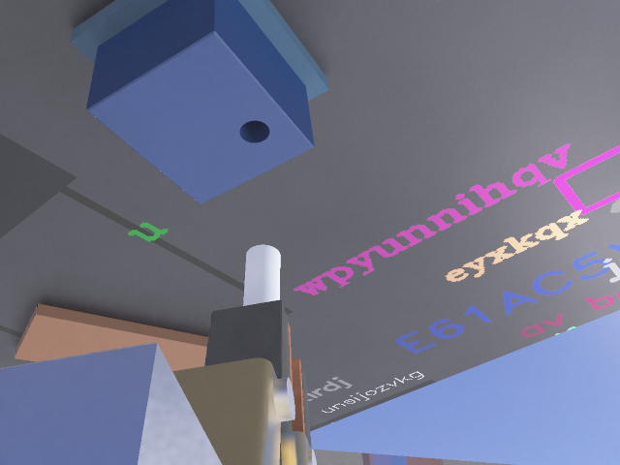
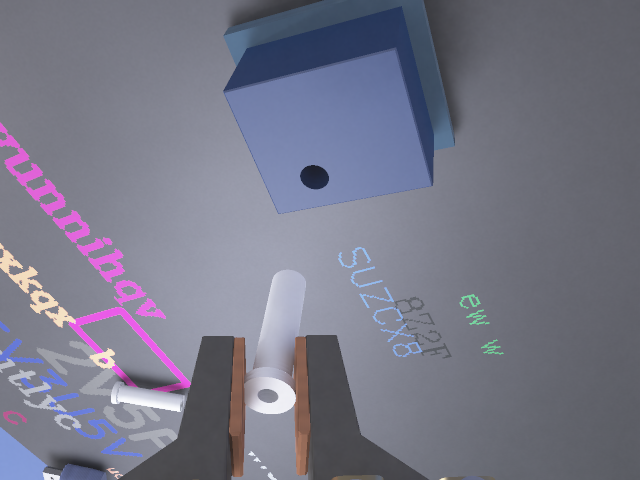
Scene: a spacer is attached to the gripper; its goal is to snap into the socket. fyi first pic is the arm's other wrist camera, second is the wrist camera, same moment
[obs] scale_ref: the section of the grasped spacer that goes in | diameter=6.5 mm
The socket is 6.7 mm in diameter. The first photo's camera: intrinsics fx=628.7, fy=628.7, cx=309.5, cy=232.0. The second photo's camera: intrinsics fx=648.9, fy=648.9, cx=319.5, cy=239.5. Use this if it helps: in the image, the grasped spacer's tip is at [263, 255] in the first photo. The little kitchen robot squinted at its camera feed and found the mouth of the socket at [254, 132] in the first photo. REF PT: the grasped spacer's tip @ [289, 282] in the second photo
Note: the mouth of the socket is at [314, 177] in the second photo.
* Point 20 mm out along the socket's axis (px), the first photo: [258, 198]
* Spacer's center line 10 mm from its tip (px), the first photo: [261, 299]
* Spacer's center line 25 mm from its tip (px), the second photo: [270, 384]
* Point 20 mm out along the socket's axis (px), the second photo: [300, 231]
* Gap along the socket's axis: 3.50 cm
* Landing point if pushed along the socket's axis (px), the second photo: [316, 178]
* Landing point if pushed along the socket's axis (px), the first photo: [255, 130]
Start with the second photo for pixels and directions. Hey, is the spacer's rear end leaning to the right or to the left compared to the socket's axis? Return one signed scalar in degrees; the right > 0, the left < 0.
3
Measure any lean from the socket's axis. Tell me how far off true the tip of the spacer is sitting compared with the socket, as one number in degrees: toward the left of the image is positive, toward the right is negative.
3°
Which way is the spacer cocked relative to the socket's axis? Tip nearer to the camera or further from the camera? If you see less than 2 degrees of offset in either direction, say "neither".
Further
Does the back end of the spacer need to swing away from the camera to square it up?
Yes
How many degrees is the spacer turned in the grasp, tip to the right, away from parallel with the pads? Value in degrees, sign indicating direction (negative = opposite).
8
